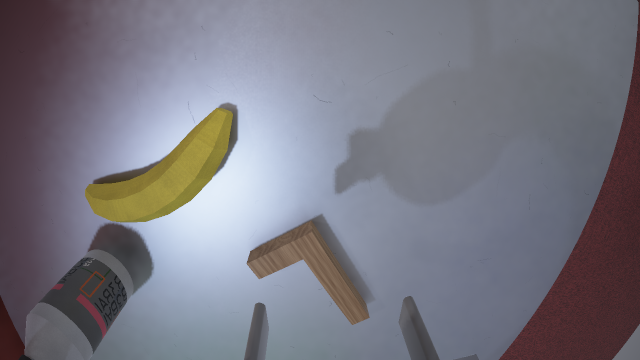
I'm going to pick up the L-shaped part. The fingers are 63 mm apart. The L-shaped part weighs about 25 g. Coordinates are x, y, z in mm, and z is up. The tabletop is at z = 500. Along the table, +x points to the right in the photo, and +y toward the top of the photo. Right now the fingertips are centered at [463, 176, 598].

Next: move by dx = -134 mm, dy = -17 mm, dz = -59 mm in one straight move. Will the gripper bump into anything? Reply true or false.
false

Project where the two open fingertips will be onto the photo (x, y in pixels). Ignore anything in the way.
[111, 261] and [180, 267]

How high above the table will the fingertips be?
39 mm

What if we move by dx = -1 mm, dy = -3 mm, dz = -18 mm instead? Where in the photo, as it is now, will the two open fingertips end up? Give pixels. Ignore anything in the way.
[269, 296] and [389, 292]

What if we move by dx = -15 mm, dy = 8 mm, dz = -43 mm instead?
[248, 253] and [358, 251]
